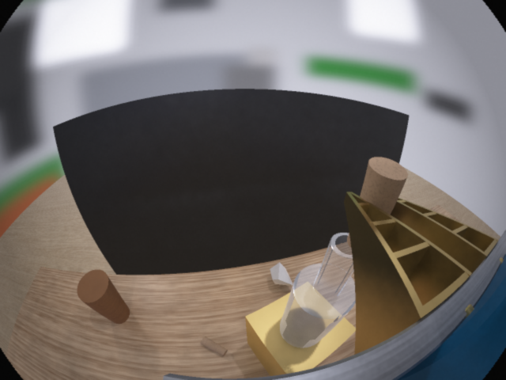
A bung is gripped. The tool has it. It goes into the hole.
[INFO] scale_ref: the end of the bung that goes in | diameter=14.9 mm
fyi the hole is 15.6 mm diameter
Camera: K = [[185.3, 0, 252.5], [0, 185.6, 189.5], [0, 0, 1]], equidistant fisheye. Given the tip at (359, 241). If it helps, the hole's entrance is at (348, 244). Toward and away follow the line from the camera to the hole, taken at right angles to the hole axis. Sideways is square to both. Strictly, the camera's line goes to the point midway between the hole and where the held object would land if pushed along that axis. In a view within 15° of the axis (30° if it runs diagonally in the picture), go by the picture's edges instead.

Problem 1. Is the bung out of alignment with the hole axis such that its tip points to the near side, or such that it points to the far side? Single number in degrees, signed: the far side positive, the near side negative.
10
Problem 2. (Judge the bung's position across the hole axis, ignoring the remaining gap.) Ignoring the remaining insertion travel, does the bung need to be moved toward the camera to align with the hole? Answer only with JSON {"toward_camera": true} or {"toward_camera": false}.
{"toward_camera": false}
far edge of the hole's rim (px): (351, 236)
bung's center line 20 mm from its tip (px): (372, 211)
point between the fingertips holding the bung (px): (363, 196)
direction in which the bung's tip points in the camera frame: [0.09, 0.80, 0.60]
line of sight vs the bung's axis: 43°
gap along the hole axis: 10.1 mm
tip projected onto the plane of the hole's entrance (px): (352, 255)
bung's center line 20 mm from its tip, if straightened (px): (373, 206)
